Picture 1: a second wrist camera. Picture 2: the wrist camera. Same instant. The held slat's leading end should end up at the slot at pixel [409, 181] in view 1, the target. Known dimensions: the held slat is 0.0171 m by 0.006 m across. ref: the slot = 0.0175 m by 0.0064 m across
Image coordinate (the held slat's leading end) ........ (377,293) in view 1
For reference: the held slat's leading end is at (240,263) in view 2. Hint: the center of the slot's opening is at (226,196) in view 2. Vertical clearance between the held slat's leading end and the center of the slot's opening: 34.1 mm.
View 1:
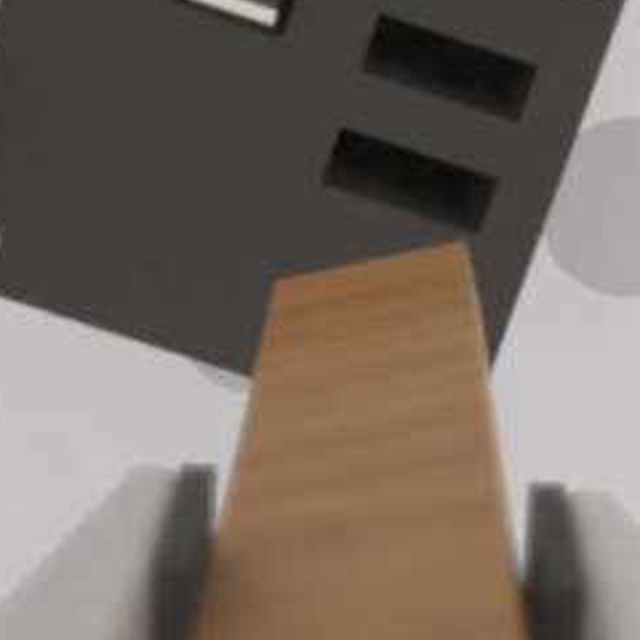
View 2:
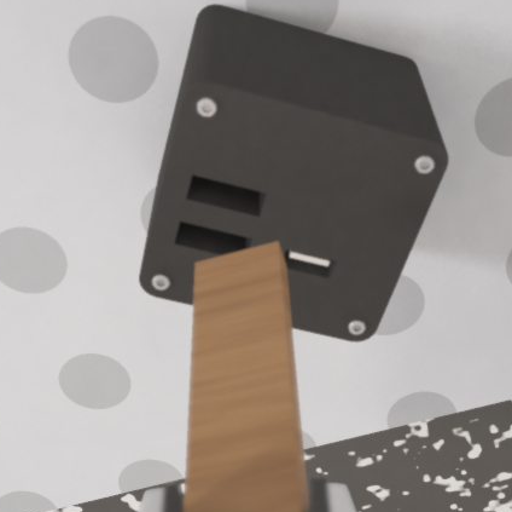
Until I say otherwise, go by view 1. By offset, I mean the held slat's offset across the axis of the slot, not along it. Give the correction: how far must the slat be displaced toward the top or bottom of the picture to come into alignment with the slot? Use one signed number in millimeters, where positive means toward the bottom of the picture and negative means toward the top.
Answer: -3.2 mm
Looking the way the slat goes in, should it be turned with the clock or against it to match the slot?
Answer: With it
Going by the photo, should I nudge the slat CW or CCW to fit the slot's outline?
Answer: Nudge it 32° CW.
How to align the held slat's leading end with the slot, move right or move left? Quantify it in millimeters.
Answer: 4.2 mm right
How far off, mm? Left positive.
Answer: 4.2 mm
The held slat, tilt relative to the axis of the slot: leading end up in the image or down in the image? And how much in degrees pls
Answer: 1° down
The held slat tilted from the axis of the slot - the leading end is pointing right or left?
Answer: Right
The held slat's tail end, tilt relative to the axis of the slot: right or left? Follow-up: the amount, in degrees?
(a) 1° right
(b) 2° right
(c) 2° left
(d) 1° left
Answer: c
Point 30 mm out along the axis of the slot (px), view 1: (422,247)
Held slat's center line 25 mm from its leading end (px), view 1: (374,371)
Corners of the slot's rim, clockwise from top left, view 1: (340,125), (499,178), (479,235), (320,183)
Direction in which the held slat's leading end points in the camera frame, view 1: [0.03, -0.15, 0.99]
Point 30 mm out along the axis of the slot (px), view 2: (221,267)
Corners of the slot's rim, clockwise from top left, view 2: (192,174), (266,193), (259,217), (185,198)
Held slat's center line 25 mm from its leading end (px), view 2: (242,340)
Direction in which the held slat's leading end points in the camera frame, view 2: [-0.04, -0.59, 0.81]
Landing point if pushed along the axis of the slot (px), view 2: (243,182)
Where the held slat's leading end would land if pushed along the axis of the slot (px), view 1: (369,211)
